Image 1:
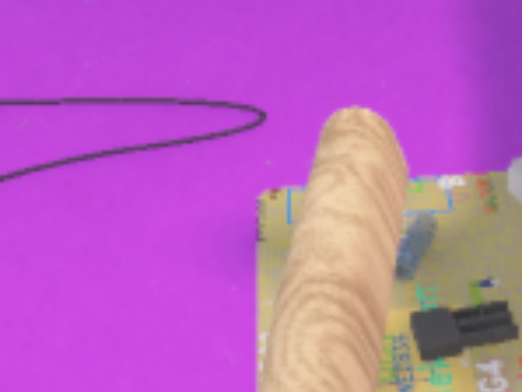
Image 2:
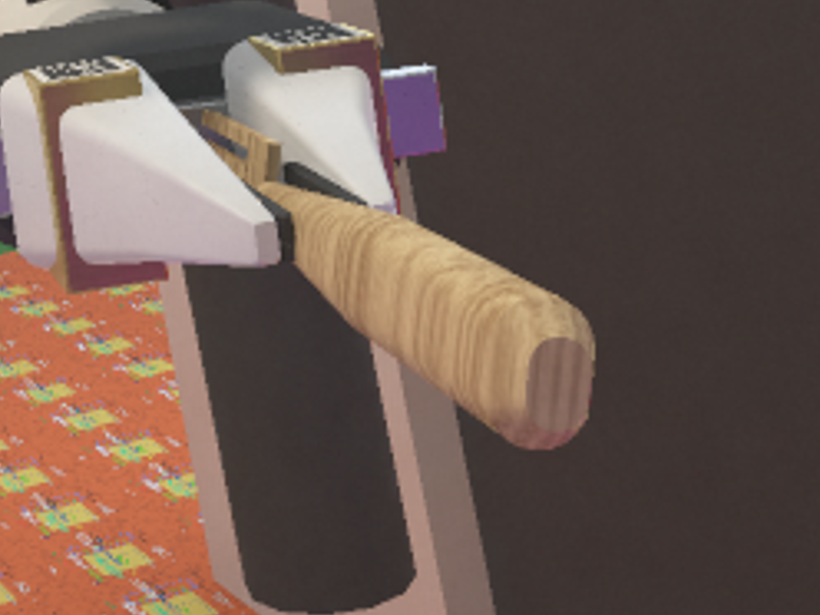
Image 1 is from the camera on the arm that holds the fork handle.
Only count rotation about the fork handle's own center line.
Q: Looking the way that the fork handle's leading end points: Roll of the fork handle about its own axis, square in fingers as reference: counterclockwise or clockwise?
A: counterclockwise

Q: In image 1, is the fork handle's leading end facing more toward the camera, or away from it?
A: away

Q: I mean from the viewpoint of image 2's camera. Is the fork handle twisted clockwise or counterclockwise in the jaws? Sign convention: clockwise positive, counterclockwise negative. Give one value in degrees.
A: 15

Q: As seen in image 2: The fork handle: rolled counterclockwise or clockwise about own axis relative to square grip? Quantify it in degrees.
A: clockwise, 15°
